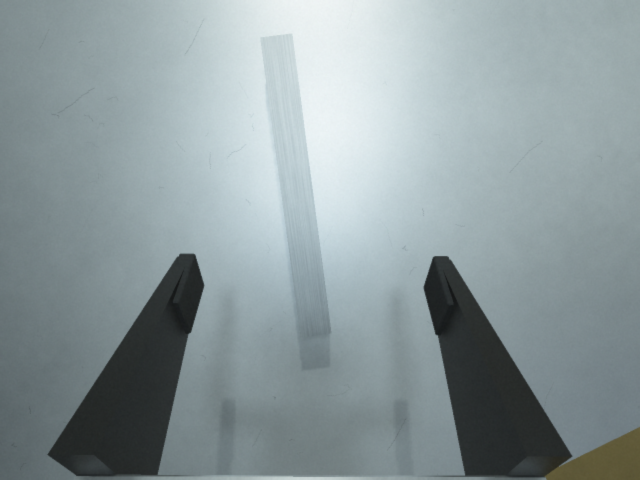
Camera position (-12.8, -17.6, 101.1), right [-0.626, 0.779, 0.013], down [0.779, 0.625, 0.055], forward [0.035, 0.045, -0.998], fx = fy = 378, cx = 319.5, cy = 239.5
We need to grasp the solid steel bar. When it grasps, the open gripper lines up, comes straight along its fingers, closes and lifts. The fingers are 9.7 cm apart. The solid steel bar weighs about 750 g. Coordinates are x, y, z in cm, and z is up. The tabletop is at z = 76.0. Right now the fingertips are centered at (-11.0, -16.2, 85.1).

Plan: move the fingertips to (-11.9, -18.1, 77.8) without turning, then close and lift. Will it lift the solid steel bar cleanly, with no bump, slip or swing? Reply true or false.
true

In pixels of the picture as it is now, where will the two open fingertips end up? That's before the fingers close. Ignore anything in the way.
(220, 224) and (377, 225)

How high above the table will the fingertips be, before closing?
1.8 cm

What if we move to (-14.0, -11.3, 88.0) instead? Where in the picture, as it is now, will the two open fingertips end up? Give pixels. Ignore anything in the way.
(340, 302) and (612, 304)
